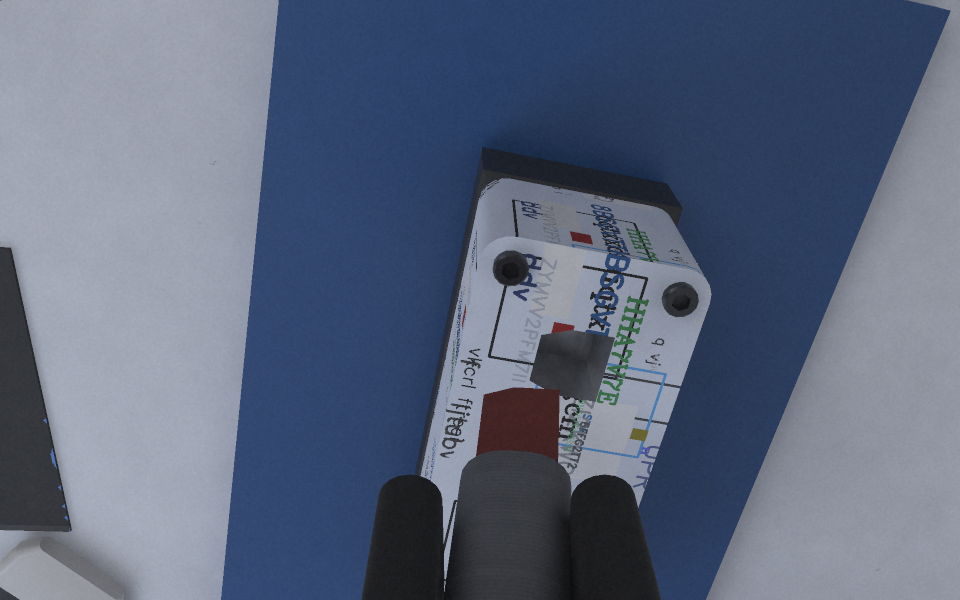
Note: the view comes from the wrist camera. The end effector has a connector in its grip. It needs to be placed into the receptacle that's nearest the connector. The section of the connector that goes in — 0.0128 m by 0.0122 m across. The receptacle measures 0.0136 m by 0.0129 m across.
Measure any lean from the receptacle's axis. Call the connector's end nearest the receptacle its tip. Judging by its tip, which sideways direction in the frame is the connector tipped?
Right
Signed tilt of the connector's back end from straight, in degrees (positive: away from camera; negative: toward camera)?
+9.7°
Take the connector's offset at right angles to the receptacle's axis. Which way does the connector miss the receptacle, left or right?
left
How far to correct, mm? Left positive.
-9.5 mm
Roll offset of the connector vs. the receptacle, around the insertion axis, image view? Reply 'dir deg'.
ccw 11.4
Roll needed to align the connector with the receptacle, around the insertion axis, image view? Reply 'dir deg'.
cw 11.4
